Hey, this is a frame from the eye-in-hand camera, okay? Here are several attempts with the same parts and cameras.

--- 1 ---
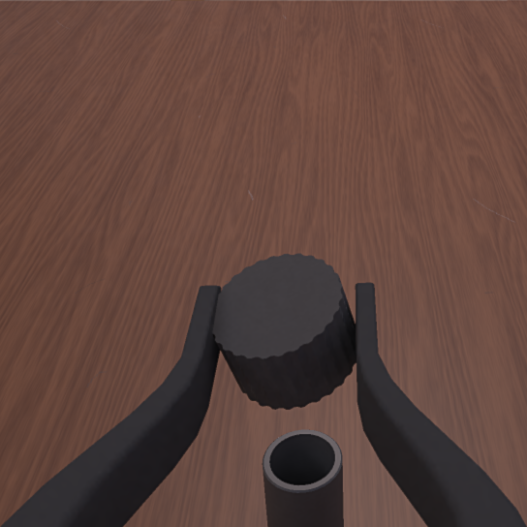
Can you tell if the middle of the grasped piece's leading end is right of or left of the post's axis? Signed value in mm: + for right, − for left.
0
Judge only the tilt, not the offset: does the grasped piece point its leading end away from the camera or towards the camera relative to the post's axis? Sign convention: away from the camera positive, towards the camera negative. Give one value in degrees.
9
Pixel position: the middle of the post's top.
(302, 458)
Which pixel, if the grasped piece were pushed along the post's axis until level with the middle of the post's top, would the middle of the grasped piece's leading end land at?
(303, 460)
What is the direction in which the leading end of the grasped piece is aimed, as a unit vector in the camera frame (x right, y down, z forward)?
[0.19, 0.76, 0.62]

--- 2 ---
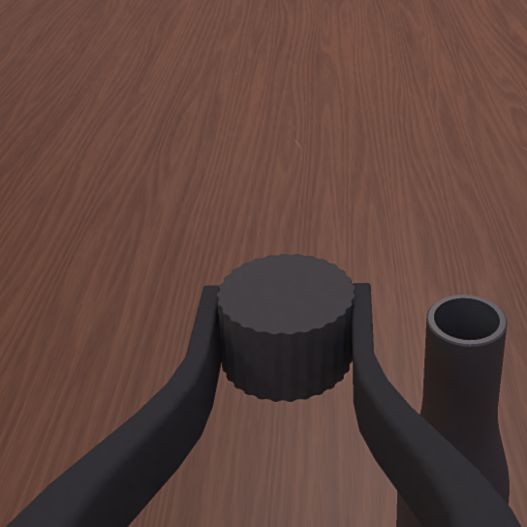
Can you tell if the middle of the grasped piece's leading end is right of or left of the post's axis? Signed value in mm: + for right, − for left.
-30
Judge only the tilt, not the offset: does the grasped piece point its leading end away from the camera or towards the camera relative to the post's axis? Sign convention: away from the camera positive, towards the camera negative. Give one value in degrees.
-2
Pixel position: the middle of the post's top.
(466, 318)
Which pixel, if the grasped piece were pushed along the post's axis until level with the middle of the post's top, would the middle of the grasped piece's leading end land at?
(288, 366)
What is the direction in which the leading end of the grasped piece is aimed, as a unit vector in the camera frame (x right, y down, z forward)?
[-0.05, 0.89, 0.46]

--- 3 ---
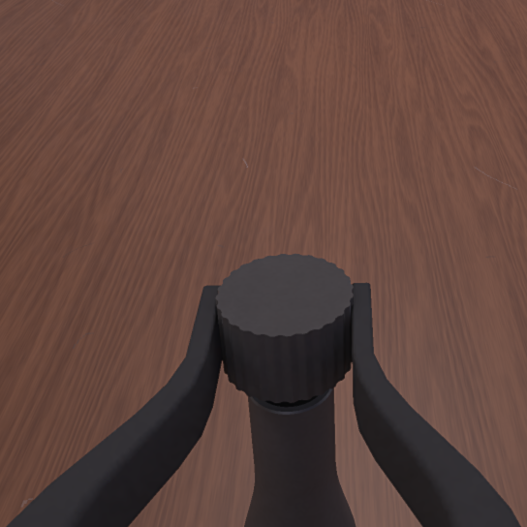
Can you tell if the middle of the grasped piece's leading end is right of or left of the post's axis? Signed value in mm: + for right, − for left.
0
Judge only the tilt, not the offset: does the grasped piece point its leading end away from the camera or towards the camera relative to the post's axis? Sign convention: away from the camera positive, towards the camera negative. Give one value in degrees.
0
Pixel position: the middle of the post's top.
(290, 381)
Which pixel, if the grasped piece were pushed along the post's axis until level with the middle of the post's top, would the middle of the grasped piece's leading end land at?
(290, 381)
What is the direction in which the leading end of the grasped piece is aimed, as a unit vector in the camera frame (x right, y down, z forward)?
[-0.02, 0.88, 0.48]

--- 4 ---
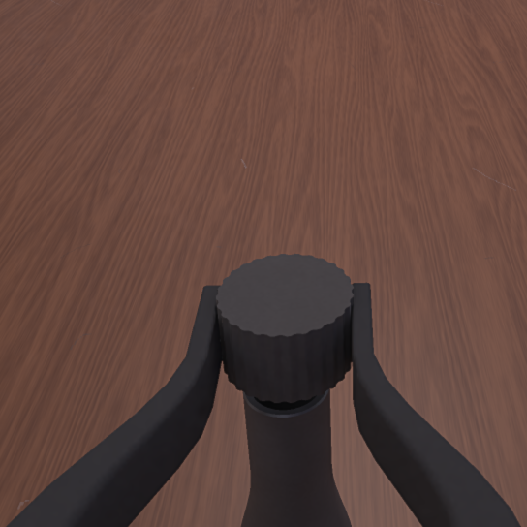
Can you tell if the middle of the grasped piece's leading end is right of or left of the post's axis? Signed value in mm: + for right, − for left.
1
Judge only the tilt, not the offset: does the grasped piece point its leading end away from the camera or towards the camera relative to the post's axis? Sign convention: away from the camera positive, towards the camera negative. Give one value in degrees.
0
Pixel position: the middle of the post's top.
(286, 383)
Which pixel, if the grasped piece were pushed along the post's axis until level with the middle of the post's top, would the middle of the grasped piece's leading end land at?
(290, 381)
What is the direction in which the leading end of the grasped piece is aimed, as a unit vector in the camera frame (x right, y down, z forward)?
[-0.02, 0.88, 0.48]

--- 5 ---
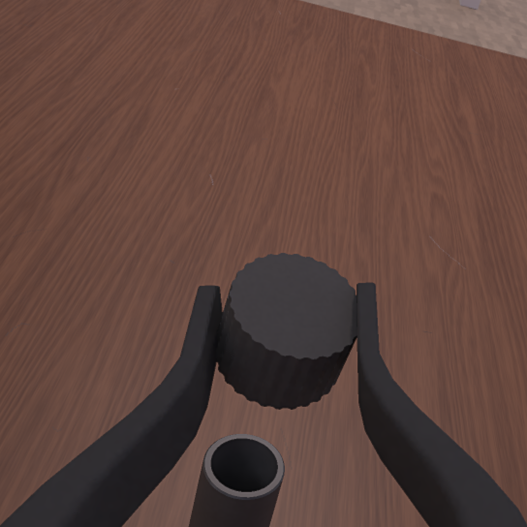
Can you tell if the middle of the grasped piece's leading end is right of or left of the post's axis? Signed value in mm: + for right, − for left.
1
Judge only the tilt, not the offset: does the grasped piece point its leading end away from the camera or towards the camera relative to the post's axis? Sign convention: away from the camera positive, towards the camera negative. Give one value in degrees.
10
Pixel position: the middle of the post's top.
(244, 464)
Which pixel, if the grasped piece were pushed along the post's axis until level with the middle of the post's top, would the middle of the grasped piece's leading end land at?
(252, 456)
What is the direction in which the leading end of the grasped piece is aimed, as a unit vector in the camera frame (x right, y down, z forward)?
[-0.32, 0.74, 0.59]

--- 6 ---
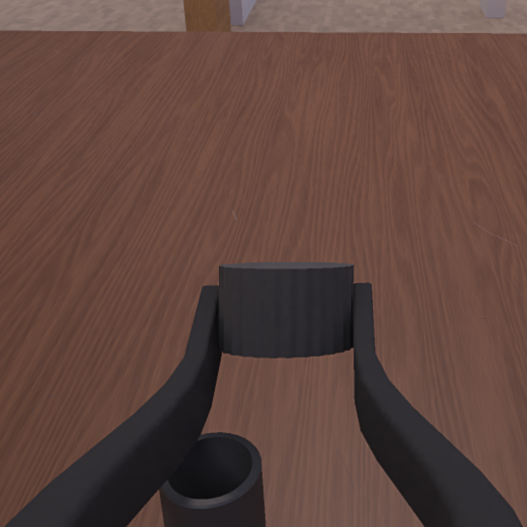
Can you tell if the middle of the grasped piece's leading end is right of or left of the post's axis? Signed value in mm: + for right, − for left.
12
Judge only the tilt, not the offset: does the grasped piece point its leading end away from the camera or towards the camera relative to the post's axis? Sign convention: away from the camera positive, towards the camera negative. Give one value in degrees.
-28
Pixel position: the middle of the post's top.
(210, 466)
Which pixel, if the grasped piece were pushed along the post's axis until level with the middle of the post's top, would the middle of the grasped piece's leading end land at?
(288, 384)
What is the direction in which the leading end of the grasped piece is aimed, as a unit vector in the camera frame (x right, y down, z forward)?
[0.00, 1.00, -0.06]

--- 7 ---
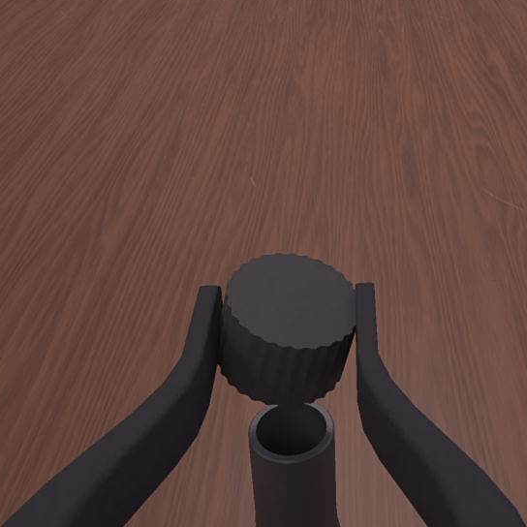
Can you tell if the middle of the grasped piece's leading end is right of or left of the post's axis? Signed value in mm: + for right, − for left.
-1
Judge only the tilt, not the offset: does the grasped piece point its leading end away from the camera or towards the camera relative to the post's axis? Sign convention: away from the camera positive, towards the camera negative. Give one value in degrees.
7
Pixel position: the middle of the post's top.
(291, 428)
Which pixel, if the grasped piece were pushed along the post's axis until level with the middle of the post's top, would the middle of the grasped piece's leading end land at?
(284, 411)
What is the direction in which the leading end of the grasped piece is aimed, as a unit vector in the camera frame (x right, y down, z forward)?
[-0.24, 0.81, 0.53]

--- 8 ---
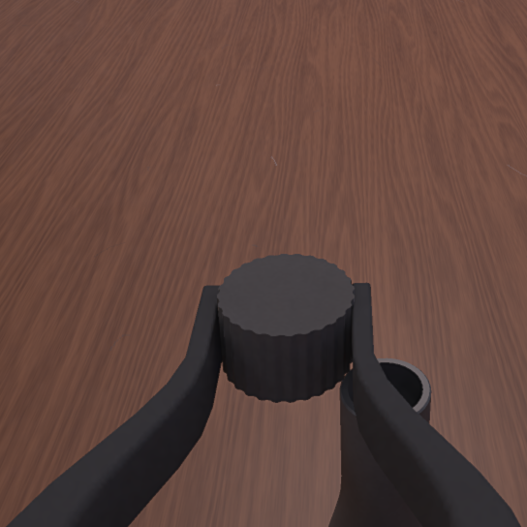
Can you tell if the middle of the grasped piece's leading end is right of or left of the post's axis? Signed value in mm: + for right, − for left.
-15
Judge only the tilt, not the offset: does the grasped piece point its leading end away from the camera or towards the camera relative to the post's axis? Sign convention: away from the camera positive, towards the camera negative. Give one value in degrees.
0
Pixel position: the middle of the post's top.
(385, 388)
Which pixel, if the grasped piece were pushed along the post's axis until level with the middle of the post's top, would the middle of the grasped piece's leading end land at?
(288, 359)
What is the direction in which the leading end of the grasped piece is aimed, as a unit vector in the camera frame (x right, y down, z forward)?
[-0.04, 0.88, 0.48]
